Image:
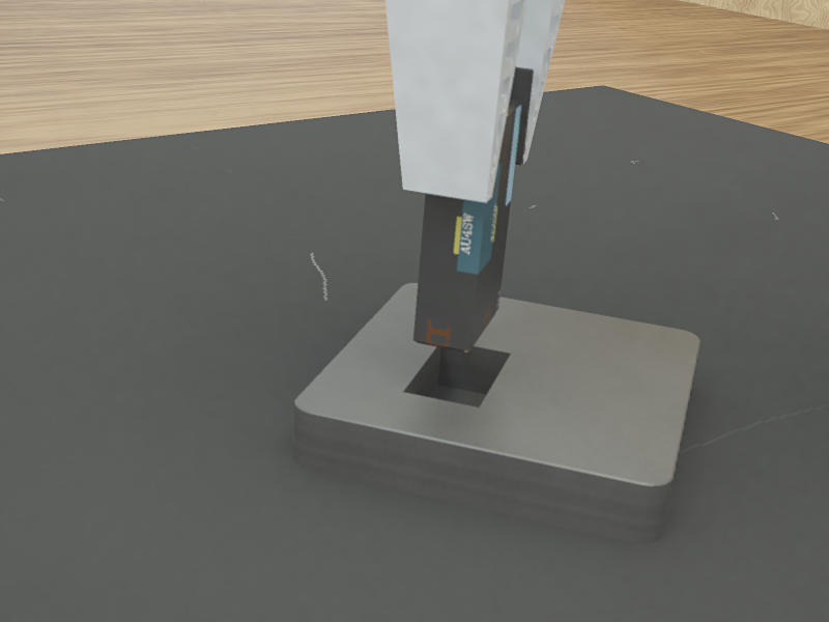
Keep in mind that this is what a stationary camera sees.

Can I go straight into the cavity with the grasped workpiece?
Yes. It's lined up and straight, so slide it straight in.
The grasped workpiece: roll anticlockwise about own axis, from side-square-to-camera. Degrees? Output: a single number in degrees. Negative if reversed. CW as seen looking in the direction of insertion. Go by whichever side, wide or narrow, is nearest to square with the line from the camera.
-13
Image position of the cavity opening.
(459, 371)
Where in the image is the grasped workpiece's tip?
(457, 327)
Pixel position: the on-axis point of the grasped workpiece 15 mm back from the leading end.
(464, 256)
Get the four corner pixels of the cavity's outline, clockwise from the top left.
(441, 340), (511, 353), (479, 407), (402, 392)
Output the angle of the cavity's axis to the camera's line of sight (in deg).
65
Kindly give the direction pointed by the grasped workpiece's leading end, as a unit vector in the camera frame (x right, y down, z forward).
[-0.08, 0.93, 0.37]
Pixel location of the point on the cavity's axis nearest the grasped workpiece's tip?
(463, 328)
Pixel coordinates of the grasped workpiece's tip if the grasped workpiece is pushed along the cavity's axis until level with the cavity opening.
(453, 370)
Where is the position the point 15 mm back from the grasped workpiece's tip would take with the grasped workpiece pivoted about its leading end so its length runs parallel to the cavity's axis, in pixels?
(463, 257)
